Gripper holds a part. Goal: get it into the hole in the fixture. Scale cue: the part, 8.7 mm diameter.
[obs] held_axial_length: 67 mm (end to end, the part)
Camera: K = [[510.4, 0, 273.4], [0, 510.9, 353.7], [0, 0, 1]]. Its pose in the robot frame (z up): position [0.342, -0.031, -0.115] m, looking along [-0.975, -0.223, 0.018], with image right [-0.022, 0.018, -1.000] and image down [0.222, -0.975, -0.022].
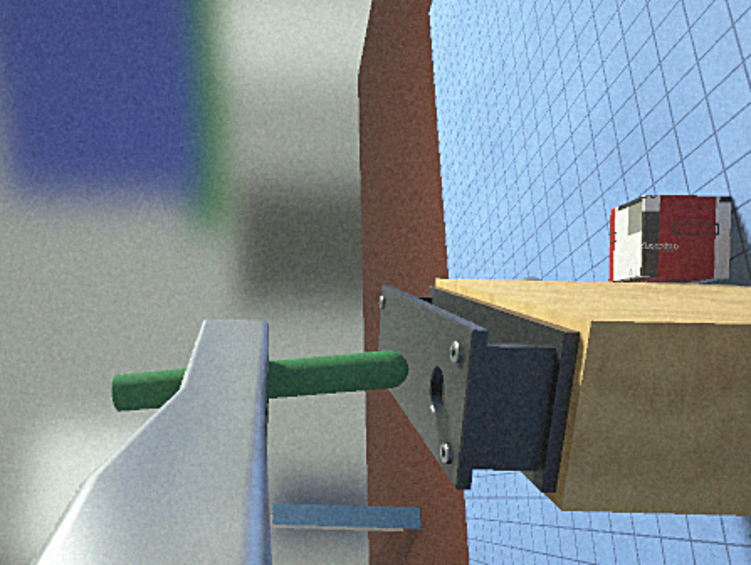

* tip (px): (407, 367)
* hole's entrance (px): (436, 391)
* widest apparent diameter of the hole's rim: 48 px
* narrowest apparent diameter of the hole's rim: 14 px
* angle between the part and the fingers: 88.3°
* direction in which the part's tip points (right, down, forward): [1.00, -0.09, -0.04]
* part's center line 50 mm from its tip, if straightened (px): (188, 362)
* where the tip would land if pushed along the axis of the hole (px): (437, 368)
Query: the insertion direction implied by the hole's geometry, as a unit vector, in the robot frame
[0.00, 0.00, -1.00]
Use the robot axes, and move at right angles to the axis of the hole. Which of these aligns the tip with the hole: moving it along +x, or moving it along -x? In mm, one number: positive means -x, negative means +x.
-1.3
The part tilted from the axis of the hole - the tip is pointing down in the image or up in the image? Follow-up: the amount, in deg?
up, 6.3°
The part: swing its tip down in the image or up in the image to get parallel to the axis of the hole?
down
